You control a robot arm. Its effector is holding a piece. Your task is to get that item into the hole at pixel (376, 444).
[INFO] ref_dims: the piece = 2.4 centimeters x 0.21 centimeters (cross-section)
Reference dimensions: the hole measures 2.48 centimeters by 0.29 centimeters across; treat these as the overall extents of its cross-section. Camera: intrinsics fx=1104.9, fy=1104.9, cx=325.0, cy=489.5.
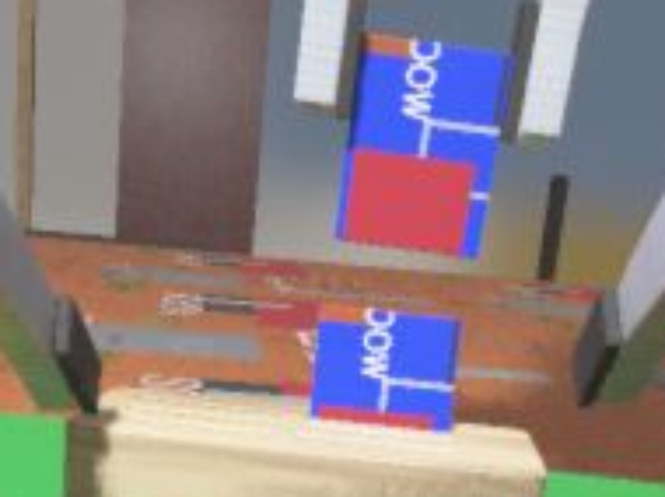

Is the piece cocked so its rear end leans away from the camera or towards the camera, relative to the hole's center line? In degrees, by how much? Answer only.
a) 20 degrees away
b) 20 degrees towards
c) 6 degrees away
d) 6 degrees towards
d
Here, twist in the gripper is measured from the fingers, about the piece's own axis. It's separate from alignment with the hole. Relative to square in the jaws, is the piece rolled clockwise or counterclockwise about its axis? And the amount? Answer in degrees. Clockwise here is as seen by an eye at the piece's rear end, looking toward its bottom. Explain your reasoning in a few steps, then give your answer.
Across its bottom, its midline runs from [334, 238] to [476, 258]
Square in the fingers, that would run from [334, 238] to [476, 258]
So it's rolled about 0°
Answer: 0 degrees
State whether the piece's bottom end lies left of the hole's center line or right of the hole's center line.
right
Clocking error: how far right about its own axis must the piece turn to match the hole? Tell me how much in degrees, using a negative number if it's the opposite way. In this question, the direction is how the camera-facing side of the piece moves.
-2
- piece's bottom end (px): [405, 248]
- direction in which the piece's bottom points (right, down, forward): [-0.13, 0.92, 0.37]
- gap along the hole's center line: 29.7 mm
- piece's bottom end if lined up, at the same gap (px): [397, 255]
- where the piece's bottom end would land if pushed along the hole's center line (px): [386, 421]
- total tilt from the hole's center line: 6 degrees
